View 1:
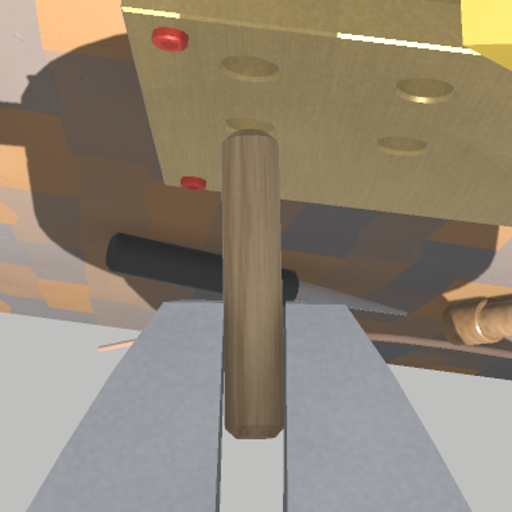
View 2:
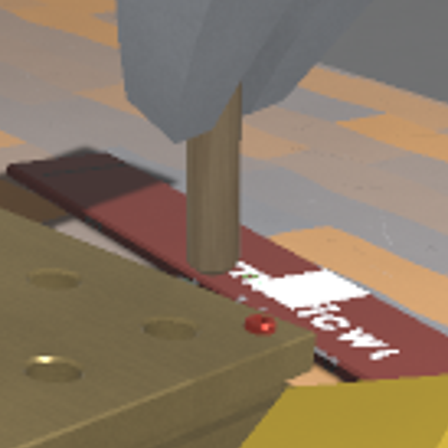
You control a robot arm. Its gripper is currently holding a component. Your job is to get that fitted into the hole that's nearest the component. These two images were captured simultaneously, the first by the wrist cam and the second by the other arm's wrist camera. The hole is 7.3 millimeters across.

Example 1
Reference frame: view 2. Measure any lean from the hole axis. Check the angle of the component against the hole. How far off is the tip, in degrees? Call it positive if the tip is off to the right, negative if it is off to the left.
+5°

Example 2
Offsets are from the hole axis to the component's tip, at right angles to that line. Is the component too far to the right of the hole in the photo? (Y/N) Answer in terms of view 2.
Y

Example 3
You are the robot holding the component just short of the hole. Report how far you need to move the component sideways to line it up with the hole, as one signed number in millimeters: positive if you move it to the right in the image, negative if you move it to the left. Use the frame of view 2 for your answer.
-5 mm

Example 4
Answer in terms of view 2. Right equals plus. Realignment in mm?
-5 mm

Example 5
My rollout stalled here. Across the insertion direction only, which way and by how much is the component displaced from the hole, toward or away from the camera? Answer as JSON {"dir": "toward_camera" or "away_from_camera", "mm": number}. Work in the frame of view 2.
{"dir": "toward_camera", "mm": 6}

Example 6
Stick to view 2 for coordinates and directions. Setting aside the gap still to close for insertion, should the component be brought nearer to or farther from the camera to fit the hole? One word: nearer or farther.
farther

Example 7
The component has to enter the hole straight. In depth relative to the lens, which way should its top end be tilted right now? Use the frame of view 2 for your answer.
Away from the lens

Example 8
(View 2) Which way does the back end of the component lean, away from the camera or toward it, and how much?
Toward the camera, 6 degrees.
